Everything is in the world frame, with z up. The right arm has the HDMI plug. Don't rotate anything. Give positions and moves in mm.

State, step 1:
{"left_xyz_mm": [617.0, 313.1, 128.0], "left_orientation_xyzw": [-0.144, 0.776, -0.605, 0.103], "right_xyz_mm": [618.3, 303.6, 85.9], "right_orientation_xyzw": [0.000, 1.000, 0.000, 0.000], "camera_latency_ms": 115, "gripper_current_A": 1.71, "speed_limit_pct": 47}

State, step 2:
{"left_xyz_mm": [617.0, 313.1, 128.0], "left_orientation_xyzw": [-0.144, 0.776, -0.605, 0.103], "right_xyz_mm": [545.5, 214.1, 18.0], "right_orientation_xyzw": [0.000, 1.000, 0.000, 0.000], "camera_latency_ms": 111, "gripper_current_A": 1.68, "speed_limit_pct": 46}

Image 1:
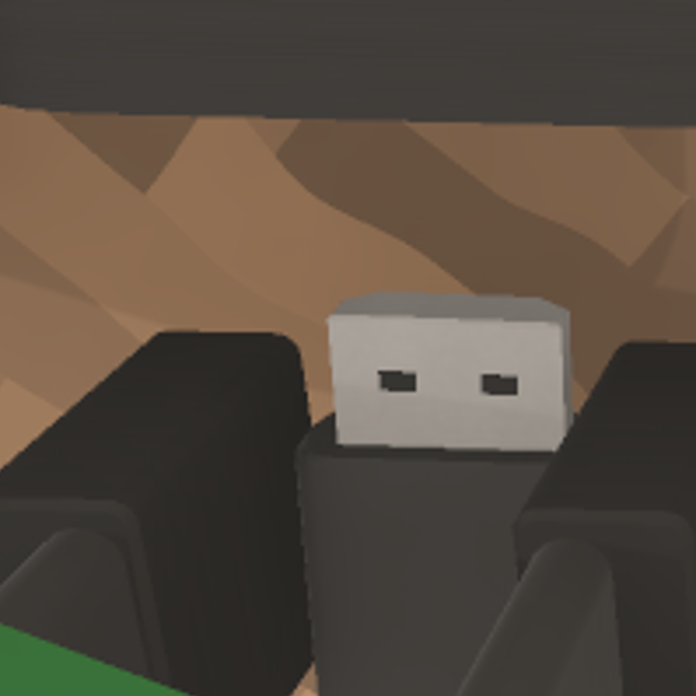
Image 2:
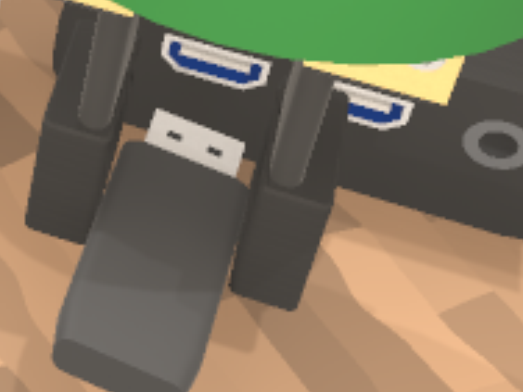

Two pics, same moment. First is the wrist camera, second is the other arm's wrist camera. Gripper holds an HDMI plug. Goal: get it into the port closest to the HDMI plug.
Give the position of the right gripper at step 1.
[618.3, 303.6, 85.9]

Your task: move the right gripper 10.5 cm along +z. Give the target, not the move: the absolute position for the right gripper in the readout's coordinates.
[545.5, 214.1, 123.0]

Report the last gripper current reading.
1.68 A
